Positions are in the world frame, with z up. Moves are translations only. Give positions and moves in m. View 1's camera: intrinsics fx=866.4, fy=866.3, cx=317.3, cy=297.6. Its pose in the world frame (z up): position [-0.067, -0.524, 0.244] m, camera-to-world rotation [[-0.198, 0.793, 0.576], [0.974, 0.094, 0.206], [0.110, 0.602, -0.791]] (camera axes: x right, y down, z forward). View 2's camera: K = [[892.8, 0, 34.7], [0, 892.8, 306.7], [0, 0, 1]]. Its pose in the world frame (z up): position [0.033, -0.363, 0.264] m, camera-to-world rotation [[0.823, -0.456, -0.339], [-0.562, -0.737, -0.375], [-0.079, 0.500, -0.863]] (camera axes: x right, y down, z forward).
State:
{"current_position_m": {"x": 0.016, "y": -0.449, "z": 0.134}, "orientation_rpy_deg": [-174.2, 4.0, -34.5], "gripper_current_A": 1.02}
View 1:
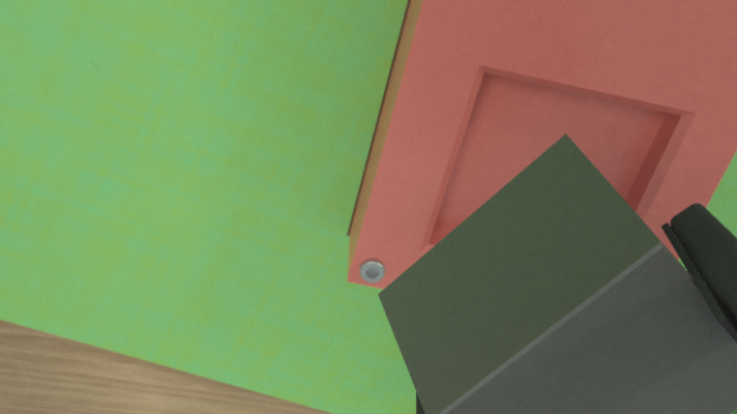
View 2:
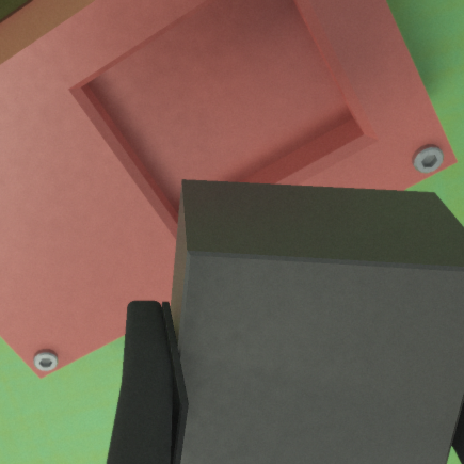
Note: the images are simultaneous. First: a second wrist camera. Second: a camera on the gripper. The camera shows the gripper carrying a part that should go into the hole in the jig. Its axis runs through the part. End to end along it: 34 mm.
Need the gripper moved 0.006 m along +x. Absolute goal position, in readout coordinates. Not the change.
{"x": 0.022, "y": -0.449, "z": 0.134}
